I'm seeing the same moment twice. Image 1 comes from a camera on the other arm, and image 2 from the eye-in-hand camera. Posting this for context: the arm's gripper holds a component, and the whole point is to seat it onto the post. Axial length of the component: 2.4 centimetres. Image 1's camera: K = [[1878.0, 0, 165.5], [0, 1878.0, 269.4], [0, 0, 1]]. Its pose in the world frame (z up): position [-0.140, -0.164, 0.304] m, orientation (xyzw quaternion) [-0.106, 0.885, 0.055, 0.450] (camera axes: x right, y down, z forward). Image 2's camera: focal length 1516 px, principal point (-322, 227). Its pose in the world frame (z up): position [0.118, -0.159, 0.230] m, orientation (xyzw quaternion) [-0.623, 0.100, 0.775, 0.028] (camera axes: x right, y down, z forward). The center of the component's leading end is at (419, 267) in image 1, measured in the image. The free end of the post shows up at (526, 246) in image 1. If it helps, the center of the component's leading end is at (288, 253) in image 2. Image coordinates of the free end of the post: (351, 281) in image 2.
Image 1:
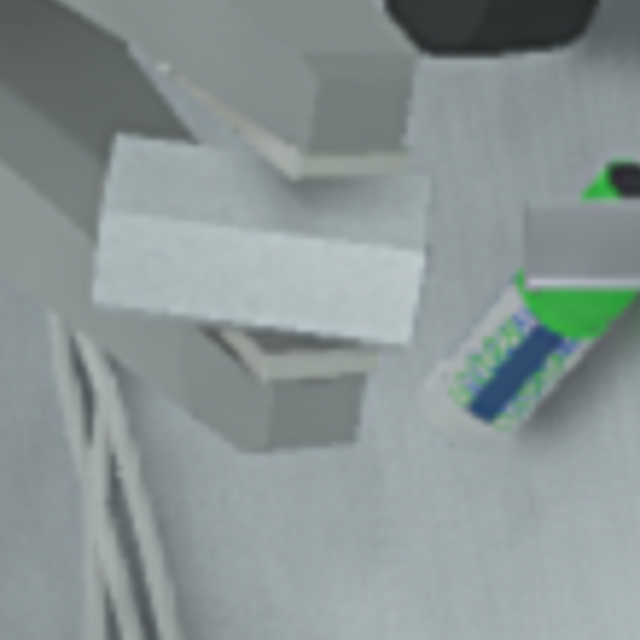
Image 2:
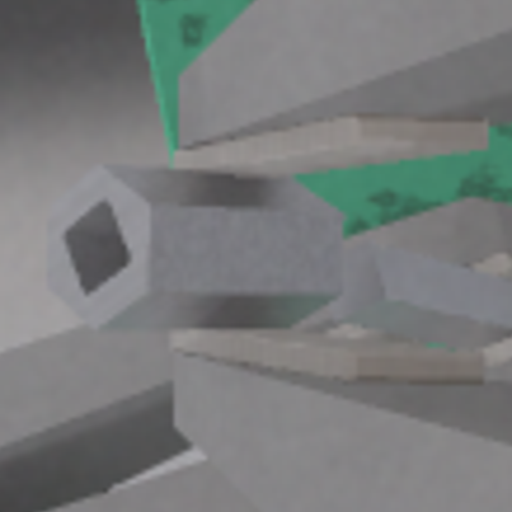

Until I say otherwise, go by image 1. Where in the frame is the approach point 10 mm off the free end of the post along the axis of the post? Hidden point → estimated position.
(395, 247)
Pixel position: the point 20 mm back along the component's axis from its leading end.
(164, 233)
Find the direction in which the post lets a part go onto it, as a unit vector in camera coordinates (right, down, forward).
[0.99, -0.01, -0.11]
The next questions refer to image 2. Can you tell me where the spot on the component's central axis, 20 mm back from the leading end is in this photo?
(133, 248)
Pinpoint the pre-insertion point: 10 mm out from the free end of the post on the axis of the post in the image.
(280, 263)
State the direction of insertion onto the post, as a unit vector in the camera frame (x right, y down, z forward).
[0.88, 0.18, 0.44]
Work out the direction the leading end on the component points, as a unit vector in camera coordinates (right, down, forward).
[0.89, 0.03, 0.45]
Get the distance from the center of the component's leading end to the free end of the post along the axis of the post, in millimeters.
8.2 mm
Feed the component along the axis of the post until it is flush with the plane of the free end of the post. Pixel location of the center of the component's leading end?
(346, 267)
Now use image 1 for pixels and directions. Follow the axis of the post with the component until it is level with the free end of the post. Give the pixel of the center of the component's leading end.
(526, 266)
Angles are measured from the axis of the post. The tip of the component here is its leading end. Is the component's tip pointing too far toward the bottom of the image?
Yes
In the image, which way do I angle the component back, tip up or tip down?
Tip up
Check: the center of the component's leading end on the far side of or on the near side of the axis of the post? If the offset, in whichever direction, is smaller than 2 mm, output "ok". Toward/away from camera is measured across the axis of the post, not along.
ok
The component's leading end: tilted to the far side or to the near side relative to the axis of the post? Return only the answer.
Far side
